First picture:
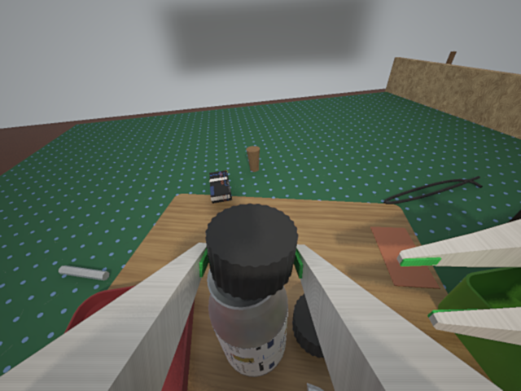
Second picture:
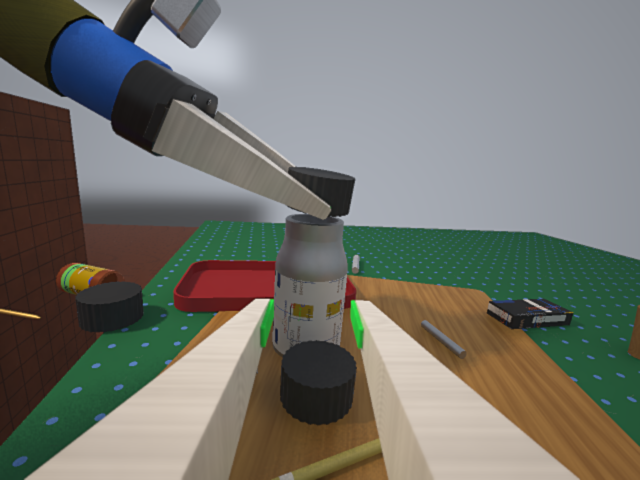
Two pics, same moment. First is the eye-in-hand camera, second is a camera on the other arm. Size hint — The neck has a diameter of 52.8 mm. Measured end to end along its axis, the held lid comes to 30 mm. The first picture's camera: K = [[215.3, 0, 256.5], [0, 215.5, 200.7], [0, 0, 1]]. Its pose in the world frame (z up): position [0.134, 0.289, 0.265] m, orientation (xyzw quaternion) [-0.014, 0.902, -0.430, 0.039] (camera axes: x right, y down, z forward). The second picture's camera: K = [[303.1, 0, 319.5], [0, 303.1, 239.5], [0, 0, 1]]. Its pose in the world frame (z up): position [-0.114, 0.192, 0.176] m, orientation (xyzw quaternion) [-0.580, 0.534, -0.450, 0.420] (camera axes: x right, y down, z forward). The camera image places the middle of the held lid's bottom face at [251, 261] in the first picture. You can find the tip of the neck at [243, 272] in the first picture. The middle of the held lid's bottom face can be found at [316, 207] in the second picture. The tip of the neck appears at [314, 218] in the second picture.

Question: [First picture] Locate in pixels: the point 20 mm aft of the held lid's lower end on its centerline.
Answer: [251, 241]
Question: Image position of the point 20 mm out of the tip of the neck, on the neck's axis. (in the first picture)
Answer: [240, 255]
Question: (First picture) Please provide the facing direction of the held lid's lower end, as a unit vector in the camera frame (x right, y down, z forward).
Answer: [-0.03, 0.83, 0.56]
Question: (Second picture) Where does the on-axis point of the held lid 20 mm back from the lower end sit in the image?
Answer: [320, 184]
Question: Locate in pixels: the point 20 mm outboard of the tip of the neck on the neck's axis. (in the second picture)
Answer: [316, 196]
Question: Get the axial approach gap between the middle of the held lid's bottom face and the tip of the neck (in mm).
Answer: 11
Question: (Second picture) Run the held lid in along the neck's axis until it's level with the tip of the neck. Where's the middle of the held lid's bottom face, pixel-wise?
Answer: [315, 220]
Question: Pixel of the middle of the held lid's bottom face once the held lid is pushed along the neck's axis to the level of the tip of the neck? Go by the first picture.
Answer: [252, 271]
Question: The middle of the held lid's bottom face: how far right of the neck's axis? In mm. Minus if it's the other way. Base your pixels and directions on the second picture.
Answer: 1
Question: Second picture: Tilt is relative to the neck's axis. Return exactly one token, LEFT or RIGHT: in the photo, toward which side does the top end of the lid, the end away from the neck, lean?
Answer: RIGHT
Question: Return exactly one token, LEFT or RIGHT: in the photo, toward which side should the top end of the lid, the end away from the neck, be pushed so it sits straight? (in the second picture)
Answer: LEFT
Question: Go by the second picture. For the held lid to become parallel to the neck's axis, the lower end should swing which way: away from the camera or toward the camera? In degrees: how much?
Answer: 5° toward
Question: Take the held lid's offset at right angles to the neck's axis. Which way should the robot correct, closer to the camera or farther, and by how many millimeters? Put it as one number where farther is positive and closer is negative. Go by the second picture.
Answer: +7 mm
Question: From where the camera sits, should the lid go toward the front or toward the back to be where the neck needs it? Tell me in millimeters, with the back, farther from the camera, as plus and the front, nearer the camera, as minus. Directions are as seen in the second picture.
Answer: +7 mm
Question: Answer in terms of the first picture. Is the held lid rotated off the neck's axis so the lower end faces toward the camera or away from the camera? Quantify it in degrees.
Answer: 4° toward
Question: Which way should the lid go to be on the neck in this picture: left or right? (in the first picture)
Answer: left
